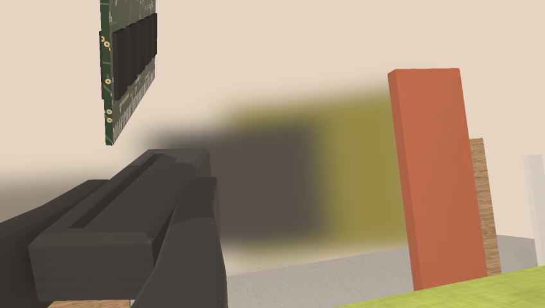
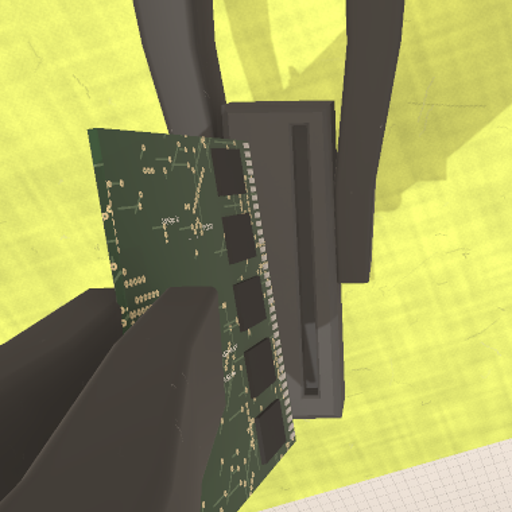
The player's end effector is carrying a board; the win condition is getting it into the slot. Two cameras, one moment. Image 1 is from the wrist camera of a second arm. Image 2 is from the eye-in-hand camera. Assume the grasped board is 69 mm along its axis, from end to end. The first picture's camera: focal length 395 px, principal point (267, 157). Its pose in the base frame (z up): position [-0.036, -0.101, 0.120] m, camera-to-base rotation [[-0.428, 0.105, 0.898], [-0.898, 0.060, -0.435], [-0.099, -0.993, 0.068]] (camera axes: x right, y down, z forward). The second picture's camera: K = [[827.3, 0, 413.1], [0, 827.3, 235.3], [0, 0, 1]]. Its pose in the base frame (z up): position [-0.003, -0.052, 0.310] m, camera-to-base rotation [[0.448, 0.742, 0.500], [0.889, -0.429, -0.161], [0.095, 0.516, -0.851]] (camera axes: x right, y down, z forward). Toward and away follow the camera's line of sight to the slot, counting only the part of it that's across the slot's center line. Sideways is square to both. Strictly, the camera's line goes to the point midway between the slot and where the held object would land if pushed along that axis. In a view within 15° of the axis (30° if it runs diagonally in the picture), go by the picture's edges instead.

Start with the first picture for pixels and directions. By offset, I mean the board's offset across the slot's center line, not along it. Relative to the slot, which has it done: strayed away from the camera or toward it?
toward
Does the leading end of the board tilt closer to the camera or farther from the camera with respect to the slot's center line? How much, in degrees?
farther, 10.4 deg
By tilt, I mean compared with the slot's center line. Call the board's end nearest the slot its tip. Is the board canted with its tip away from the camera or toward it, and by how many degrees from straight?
Tip away from the camera, 10.4°
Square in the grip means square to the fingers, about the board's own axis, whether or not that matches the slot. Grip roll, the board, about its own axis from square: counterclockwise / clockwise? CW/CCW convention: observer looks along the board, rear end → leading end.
counterclockwise
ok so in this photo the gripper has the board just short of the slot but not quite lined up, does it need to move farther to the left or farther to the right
farther to the left
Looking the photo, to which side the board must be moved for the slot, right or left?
Left
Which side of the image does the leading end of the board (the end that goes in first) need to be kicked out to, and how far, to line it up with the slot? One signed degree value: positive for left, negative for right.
-5.1°
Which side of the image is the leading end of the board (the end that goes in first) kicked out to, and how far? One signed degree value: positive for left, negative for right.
5.1°
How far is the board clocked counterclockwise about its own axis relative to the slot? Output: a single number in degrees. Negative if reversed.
+8.1
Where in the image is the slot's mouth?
(128, 179)
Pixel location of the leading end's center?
(136, 103)
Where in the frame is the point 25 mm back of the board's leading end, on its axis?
(136, 17)
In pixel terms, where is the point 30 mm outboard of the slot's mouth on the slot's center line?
(117, 85)
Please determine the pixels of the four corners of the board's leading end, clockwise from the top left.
(150, 78), (154, 79), (114, 143), (107, 143)
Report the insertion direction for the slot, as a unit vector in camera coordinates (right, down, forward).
[0.02, 0.97, 0.25]
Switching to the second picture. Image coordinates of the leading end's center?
(269, 292)
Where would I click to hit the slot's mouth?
(305, 266)
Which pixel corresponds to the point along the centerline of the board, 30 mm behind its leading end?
(223, 316)
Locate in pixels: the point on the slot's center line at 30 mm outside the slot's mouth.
(289, 300)
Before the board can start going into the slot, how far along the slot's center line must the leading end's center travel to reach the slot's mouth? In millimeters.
24.5 mm
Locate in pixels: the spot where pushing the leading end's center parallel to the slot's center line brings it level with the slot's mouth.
(284, 266)
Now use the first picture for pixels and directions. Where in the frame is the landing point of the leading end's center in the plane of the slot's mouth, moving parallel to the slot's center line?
(145, 178)
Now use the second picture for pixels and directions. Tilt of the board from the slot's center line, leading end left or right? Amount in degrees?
right, 11.1 deg
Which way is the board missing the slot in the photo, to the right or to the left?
It's missing it to the left.
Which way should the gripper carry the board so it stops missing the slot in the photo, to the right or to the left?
It should carry it to the right.
